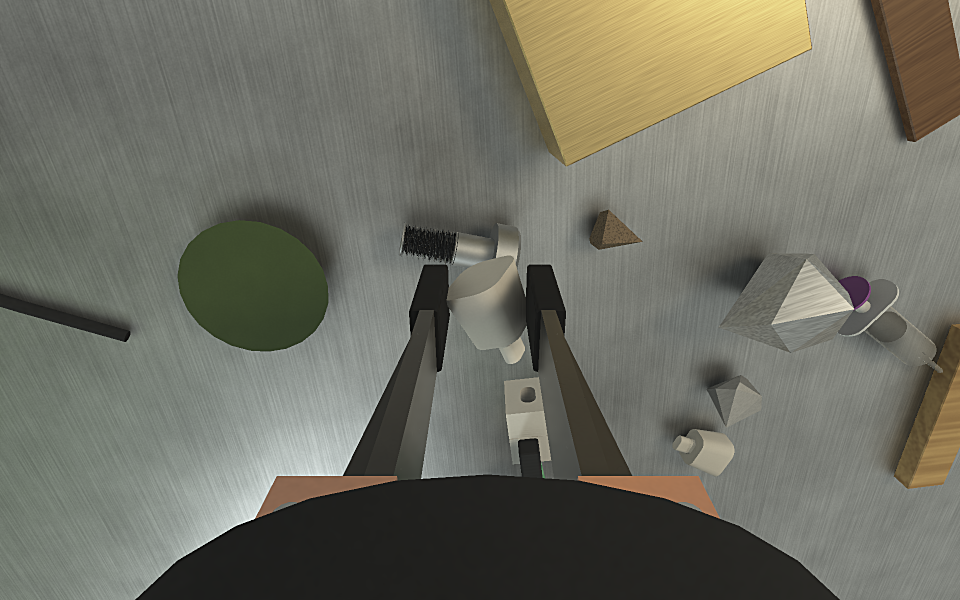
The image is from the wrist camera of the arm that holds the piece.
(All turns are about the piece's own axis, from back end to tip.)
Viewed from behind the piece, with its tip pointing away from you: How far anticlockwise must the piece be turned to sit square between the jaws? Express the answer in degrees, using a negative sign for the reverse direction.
24
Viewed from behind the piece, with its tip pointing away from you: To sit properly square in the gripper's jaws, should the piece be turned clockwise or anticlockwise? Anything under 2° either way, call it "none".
Anticlockwise
